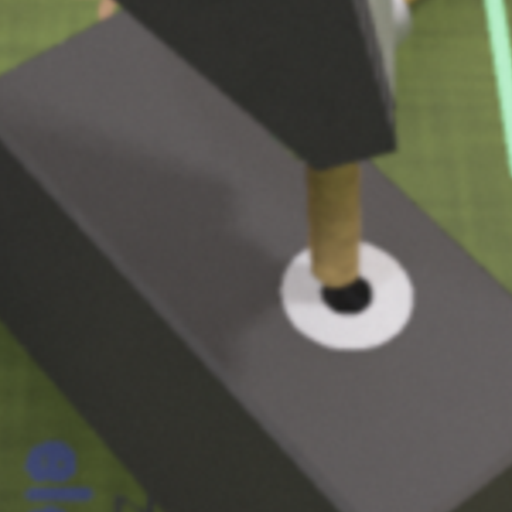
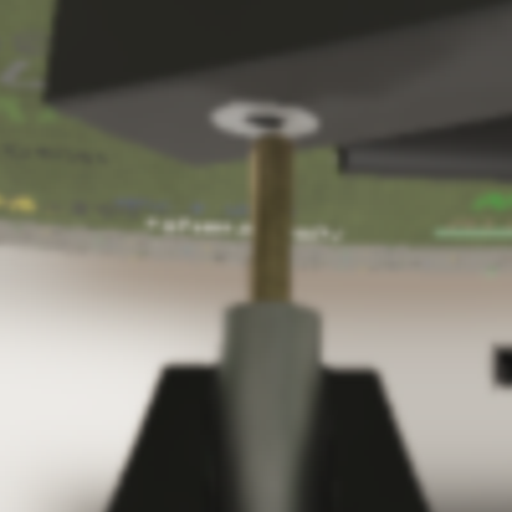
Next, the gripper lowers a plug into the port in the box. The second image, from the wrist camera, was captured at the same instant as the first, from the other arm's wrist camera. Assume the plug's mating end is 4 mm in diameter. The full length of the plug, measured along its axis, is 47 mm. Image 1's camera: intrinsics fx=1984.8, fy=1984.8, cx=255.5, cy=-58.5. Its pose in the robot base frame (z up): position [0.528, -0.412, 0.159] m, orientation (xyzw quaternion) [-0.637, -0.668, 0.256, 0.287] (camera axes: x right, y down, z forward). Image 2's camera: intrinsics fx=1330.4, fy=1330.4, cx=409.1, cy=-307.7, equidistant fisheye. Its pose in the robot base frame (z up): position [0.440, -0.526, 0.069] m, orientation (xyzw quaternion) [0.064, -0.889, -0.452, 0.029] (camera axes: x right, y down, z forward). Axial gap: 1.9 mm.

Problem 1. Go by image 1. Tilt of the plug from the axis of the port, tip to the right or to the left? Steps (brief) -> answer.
Tip at (335, 270)
10 mm back along its center line: (333, 189)
If it were straight, that would be at (346, 191)
The difference has a component of 14.1 px to the left
At about 13.3 px/mm, that's 14.1 / 13.3 = 1.1 mm
Its tail end leans asin(1.1 / 10) = 6° that way, so its tip points to the right
=> Right
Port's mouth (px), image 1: (346, 293)
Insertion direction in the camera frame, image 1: [-0.06, 0.71, 0.70]
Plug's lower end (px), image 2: (273, 136)
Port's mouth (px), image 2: (265, 120)
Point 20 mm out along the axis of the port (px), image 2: (255, 320)
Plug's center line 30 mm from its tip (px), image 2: (269, 440)
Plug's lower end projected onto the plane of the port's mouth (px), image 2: (274, 118)
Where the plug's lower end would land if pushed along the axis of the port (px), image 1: (333, 284)
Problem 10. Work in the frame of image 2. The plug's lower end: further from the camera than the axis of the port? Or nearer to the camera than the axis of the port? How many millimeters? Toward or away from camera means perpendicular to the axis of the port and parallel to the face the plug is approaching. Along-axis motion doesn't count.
Nearer, 1.0 mm
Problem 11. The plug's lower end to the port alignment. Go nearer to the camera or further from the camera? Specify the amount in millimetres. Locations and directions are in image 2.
Further, 1.0 mm
